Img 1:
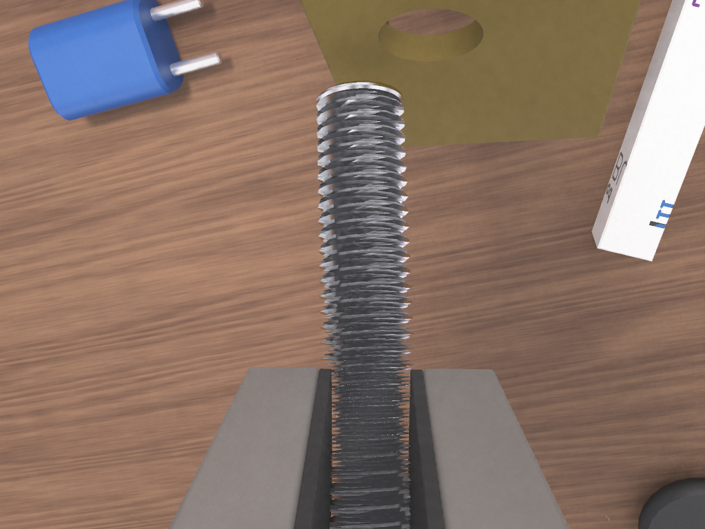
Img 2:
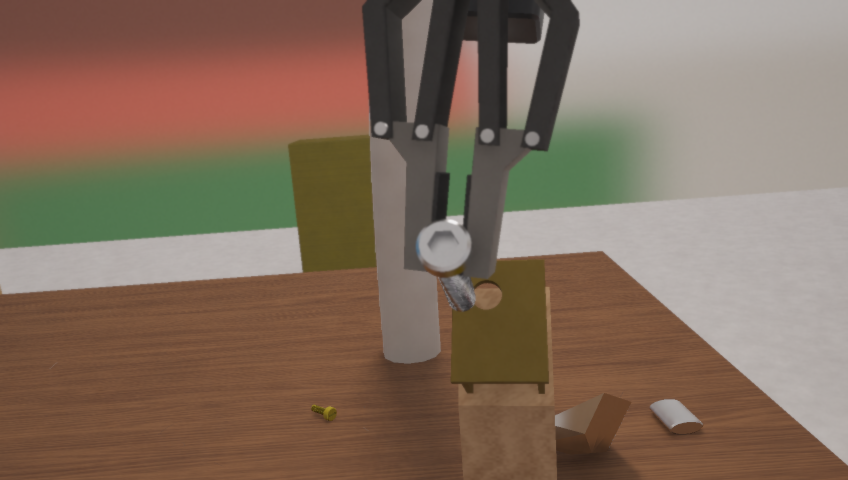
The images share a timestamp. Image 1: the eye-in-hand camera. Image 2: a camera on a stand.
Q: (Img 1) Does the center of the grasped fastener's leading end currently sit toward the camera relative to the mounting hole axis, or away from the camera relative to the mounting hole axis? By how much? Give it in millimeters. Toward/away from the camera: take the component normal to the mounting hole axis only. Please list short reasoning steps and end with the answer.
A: Img 1: leading end at [359, 97], mounting hole at [430, 36]
Img 2: leading end at [462, 299], mounting hole at [486, 294]
Let g be the gap along the axis, d the offset away from img 1's camera, and s the offset to the right in img 1
s ≈ -9.3 mm
In img 1 it looks 7.5 mm out along the axis: 0.88 g + 0.48 d + 0.02 s = 7.5
In img 2 it looks 0.8 mm out along the axis: 0.34 g - 0.87 d - 0.34 s = 0.8
Solving: g = 6.0 mm, d = 5.1 mm
So: away, 5.1 mm
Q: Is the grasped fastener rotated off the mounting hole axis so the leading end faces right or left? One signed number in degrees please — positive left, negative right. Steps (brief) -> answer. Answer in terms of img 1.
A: Leading end at [359, 97]
50 mm back along its center line: [371, 482]
If it were straight, that would be at [355, 483]
The difference has a component of 15.3 px right
At about 8.23 px/mm, that's 15.3 / 8.23 = 1.9 mm
Its back end leans asin(1.9 / 50) = 2° that way, so its leading end points left
So: +2
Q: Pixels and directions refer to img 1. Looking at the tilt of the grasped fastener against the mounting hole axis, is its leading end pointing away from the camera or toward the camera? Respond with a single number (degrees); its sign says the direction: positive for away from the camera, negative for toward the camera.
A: -3
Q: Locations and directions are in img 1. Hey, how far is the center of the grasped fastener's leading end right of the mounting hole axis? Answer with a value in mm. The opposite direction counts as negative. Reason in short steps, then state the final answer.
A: Leading end at [359, 97], mounting hole at [430, 36]
Gap along the axis ≈ 6.0 mm
Pushed straight in, it lands at [360, 56]
Its miss has a component of 70.0 px left
Scale that way ≈ 7.56 px/mm
Offset = 70.0 / 7.56 = 9.3 mm
So: -9.3
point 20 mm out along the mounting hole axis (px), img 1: [431, 183]
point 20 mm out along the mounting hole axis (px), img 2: [481, 278]
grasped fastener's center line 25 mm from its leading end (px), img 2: [456, 281]
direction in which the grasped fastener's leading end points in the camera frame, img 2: [0.14, 0.36, 0.92]
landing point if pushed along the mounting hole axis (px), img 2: [463, 303]
